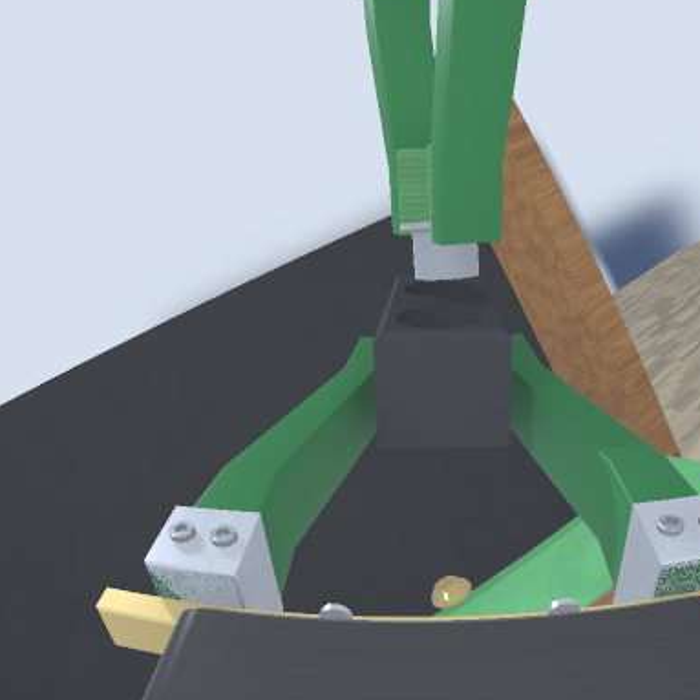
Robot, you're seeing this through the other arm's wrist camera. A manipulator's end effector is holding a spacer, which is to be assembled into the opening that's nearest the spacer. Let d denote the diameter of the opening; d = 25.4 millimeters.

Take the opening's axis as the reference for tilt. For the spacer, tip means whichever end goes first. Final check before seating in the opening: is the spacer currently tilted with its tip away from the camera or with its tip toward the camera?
It is tilted with its tip 4.6° toward the camera.

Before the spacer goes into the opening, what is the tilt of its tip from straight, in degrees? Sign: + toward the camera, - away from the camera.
+4.6°

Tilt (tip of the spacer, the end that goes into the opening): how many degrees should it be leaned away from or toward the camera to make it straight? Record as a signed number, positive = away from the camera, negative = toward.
4.6°

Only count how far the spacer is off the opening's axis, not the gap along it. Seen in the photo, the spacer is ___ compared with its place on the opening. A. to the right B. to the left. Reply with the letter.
A

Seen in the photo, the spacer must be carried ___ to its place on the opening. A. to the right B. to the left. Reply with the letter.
B

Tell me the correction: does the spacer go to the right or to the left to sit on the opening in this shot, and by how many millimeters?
To the left, 3 millimeters
